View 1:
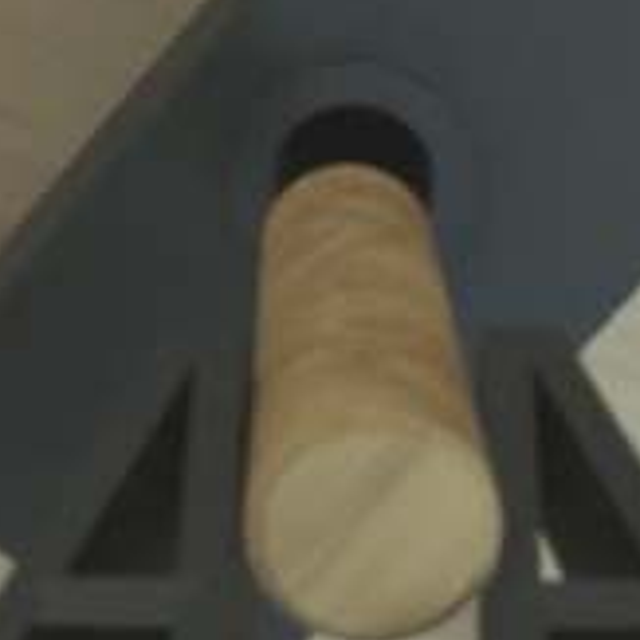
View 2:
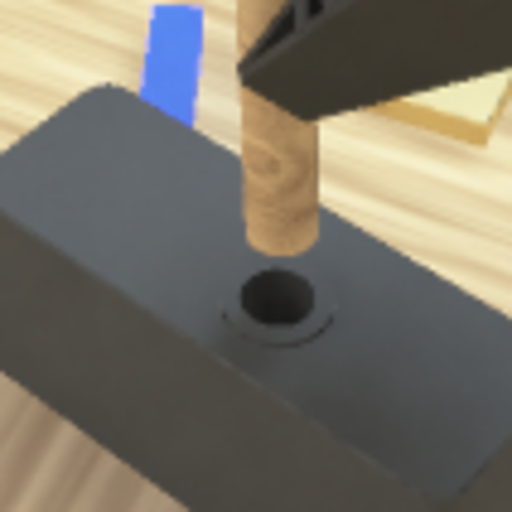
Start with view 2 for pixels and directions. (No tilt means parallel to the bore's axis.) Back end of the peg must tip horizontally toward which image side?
Right
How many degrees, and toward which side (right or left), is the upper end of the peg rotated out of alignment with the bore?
3° to the left
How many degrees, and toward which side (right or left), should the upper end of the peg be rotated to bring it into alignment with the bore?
3° to the right
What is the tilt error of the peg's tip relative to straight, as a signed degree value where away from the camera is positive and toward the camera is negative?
-2°
